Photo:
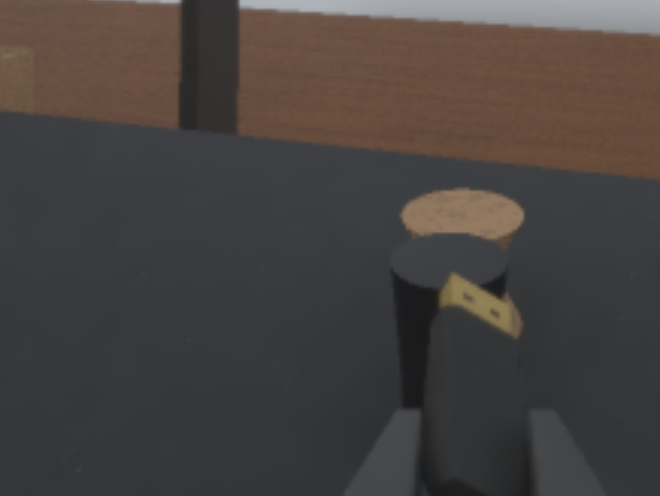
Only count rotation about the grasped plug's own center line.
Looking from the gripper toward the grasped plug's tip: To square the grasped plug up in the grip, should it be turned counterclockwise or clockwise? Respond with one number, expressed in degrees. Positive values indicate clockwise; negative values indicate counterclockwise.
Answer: -30.1
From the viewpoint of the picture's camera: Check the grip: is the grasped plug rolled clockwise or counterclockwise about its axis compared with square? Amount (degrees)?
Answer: Clockwise, 30.1°
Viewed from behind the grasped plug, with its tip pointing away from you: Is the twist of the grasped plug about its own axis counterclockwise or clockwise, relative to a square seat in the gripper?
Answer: Clockwise
